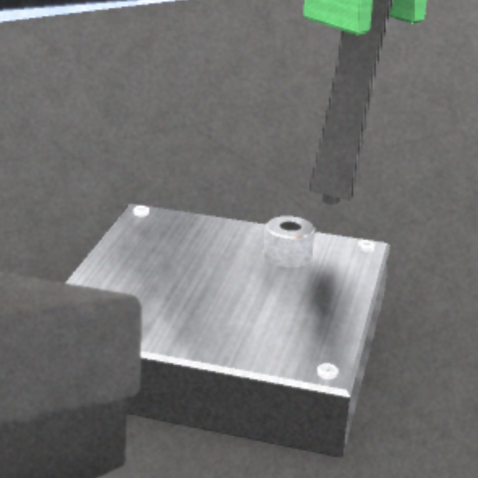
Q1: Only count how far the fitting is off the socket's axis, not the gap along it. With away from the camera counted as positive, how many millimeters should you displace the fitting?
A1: -14.9 mm

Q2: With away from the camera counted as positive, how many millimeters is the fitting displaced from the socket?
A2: 14.9 mm

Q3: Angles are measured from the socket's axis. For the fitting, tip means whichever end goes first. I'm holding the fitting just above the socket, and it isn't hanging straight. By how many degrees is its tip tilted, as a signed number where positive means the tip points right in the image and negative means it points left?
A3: -5°

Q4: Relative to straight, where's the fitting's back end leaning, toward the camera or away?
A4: It's leaning toward the camera.

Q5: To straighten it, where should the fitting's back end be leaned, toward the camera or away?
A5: It should be leaned away from the camera.

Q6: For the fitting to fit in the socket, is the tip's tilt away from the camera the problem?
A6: Yes

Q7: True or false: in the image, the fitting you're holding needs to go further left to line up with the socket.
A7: True

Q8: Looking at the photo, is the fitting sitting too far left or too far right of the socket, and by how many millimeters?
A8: Too far right, 9.1 mm
